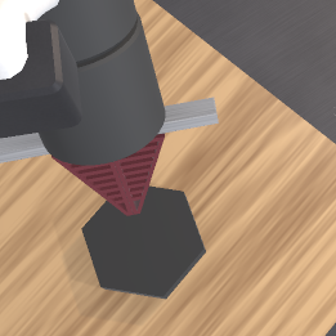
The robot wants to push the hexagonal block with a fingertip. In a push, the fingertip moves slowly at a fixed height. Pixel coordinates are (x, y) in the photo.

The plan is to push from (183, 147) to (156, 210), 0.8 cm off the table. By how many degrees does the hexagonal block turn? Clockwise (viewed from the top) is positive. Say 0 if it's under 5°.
0
